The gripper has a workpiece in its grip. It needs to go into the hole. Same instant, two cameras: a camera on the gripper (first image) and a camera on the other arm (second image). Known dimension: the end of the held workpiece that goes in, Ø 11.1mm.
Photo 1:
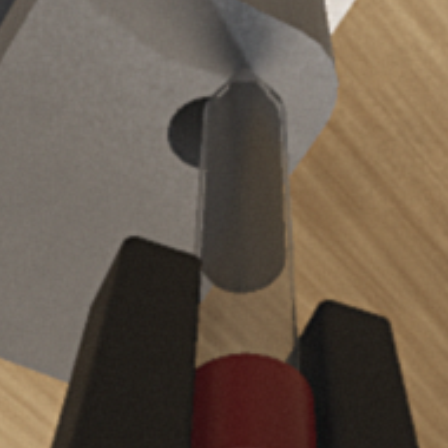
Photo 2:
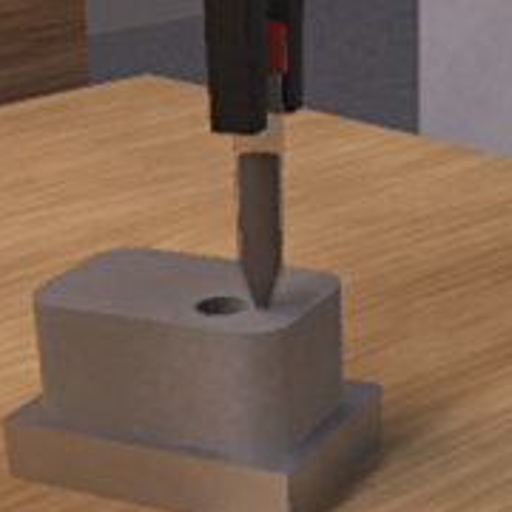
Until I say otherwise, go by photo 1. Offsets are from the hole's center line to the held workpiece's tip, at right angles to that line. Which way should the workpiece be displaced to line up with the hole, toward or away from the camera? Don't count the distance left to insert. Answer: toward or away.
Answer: away
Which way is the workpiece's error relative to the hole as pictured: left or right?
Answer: Right
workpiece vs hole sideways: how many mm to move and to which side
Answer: 4.7 mm, left
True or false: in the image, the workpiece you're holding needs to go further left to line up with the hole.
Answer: True
